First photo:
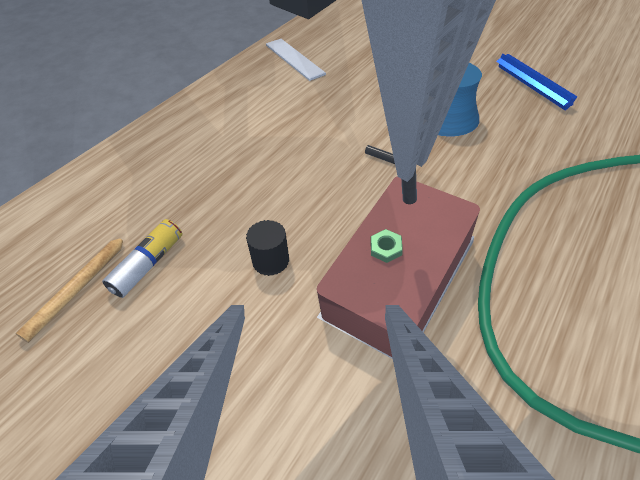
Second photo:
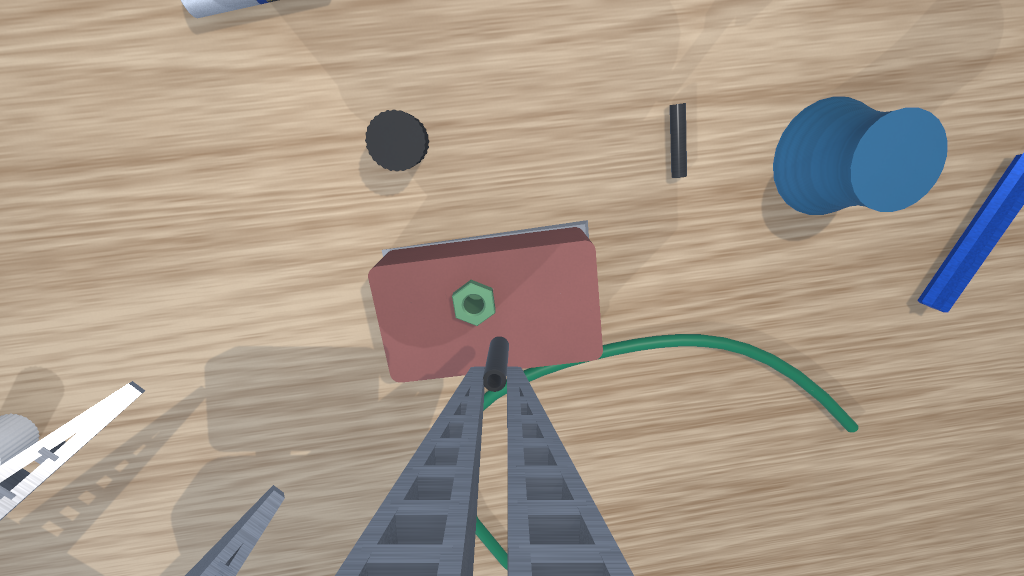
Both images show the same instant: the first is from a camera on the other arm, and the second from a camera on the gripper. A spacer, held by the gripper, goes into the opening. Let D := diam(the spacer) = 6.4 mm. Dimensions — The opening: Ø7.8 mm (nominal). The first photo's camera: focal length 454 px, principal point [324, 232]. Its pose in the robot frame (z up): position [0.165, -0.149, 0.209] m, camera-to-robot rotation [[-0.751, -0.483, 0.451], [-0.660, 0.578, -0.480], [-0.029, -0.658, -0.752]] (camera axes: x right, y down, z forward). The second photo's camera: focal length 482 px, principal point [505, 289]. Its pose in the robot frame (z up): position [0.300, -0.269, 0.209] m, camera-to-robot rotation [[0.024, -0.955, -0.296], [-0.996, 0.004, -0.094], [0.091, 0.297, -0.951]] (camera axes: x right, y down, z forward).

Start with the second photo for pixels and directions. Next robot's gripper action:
Tilt the spacer's tail end 2.5° right and 5.8° away from the camera, pivoting on its tip. Shift the spacer 10.6 mm left and 3.5 mm toward the camera. Then push it straight in.
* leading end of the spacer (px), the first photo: [409, 199]
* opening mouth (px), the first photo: [386, 242]
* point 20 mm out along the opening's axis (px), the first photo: [387, 217]
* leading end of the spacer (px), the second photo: [499, 345]
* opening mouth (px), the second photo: [473, 305]
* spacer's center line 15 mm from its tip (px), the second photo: [497, 361]
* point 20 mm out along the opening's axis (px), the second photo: [469, 325]
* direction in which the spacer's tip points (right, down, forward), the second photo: [0.03, -0.21, 0.98]
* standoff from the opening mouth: 26.6 mm
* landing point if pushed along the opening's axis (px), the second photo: [500, 316]
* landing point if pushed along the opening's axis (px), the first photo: [405, 234]
